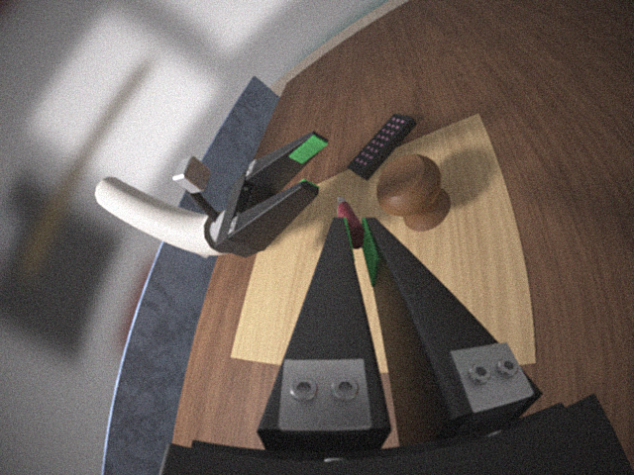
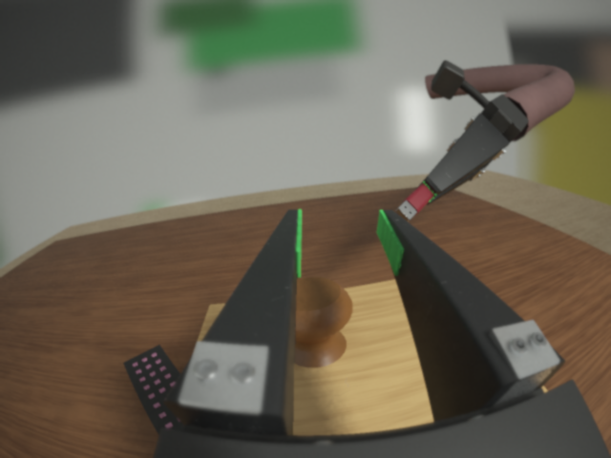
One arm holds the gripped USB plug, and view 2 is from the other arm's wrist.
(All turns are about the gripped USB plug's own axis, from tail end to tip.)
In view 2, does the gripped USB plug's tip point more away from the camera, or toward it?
Toward
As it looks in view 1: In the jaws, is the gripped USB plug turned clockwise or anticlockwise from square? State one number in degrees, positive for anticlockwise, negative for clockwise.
1.1
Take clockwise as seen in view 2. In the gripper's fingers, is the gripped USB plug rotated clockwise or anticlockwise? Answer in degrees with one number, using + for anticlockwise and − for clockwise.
-1.1
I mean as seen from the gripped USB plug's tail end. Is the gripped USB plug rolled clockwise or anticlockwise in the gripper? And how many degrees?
Anticlockwise, 1.1°
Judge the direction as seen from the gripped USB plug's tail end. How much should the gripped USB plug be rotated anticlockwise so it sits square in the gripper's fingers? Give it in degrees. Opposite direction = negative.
-1.1
